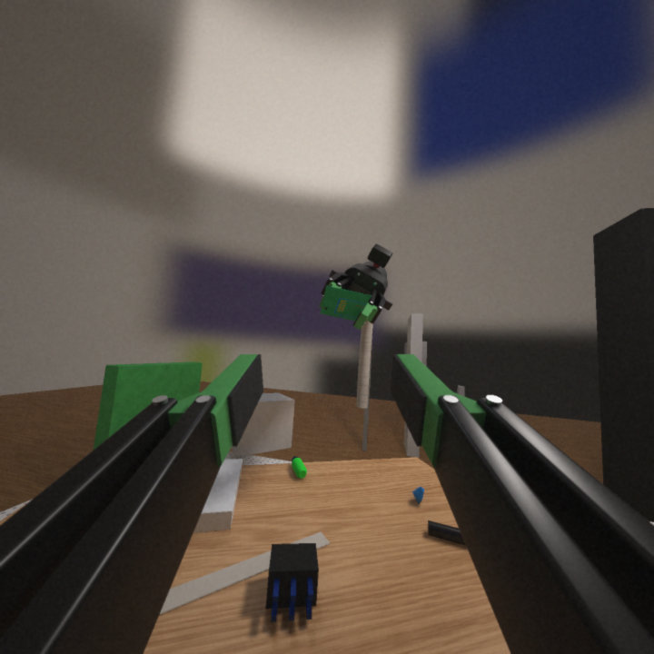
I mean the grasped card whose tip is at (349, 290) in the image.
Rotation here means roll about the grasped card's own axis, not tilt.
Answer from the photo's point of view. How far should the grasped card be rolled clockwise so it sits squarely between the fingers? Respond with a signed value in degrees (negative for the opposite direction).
20
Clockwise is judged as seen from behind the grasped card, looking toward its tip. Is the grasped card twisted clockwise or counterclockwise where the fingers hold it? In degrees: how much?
clockwise, 20°
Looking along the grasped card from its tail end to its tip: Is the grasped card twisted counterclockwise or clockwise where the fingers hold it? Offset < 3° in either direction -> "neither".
clockwise
